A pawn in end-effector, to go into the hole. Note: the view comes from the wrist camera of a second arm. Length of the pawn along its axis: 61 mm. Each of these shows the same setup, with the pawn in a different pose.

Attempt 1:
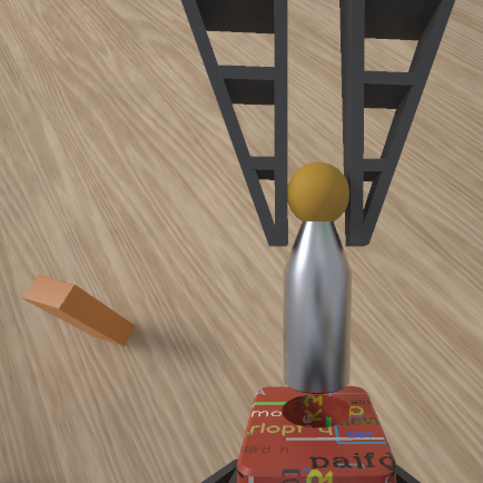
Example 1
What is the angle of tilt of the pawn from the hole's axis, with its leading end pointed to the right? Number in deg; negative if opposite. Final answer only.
0
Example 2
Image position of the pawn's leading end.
[316, 380]
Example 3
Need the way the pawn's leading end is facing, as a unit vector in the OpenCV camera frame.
[-0.01, 0.99, 0.11]
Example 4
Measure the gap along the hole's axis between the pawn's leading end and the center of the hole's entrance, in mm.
8.6 mm

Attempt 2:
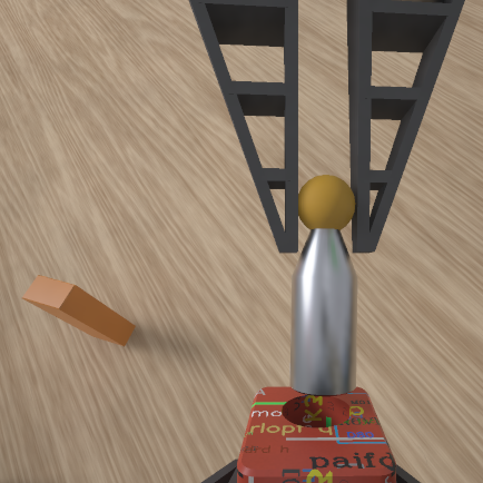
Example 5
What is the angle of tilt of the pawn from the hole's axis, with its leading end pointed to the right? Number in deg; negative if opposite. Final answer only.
0
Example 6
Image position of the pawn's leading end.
[322, 386]
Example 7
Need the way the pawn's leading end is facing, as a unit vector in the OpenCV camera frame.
[-0.02, 1.00, -0.01]
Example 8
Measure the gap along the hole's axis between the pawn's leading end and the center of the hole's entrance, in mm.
6.6 mm

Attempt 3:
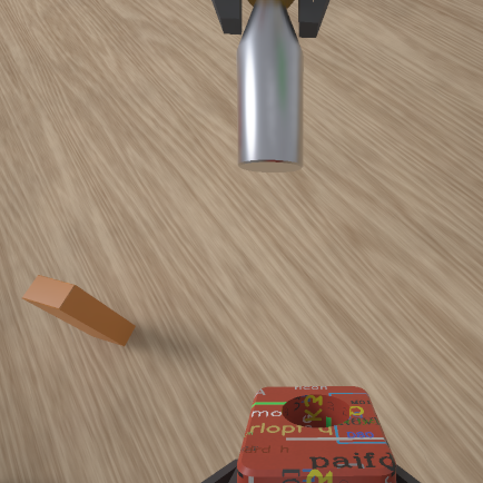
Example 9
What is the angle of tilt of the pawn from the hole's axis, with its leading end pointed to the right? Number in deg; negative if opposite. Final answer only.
0
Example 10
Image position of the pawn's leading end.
[270, 167]
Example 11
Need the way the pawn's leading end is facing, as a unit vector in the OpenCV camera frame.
[0.00, 1.00, 0.08]
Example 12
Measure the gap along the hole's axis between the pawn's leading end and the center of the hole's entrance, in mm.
69.5 mm

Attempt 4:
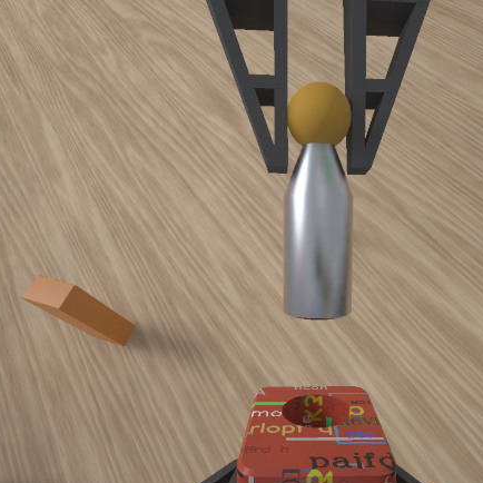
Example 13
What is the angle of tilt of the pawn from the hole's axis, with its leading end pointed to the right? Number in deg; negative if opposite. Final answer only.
0
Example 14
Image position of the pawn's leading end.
[317, 312]
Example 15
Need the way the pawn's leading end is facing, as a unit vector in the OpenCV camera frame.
[-0.01, 0.99, 0.11]
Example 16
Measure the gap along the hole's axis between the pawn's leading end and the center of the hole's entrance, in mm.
28.7 mm

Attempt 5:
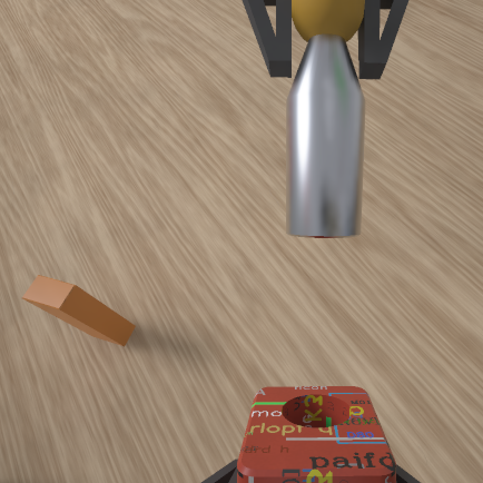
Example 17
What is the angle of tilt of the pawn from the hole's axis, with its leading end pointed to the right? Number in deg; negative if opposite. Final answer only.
0
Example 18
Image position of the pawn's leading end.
[323, 234]
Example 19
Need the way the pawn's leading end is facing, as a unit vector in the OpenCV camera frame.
[-0.01, 0.98, 0.18]
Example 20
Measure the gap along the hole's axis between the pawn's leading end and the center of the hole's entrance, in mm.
50.5 mm

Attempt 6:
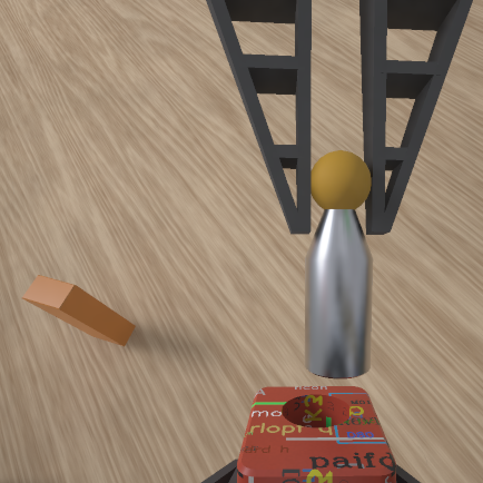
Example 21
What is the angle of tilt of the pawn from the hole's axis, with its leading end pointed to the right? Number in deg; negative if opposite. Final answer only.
0
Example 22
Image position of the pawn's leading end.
[337, 366]
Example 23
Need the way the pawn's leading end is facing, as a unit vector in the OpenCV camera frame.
[-0.01, 0.99, 0.11]
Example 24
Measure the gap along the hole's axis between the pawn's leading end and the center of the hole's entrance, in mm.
12.0 mm
